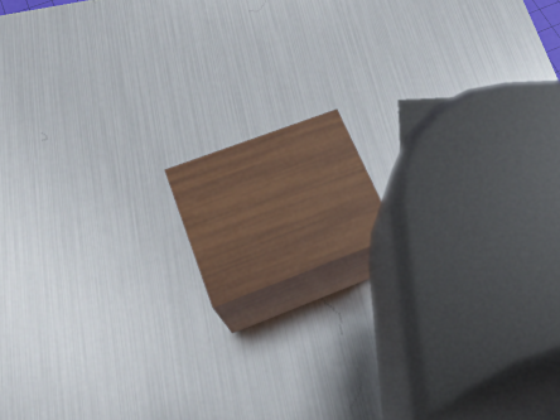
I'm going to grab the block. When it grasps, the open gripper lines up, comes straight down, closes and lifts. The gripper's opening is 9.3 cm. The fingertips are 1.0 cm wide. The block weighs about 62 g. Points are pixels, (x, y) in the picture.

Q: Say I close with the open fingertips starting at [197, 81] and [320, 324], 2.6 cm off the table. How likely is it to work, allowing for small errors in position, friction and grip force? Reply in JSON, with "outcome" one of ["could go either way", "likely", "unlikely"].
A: {"outcome": "likely"}
